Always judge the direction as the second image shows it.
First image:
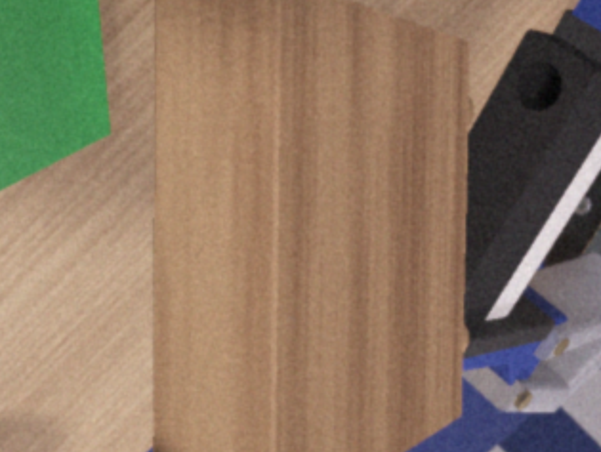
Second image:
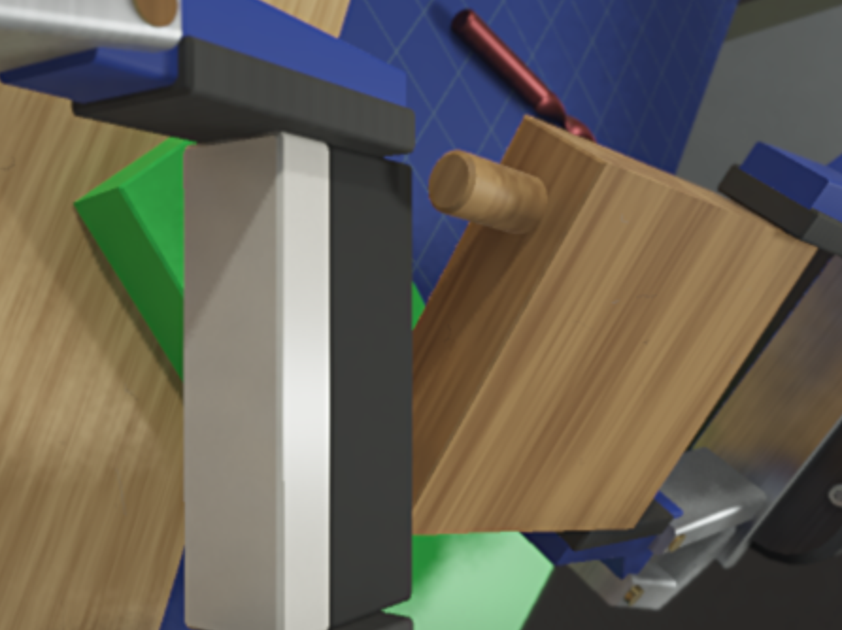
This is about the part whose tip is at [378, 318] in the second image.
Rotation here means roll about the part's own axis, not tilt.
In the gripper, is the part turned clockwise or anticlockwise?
anticlockwise
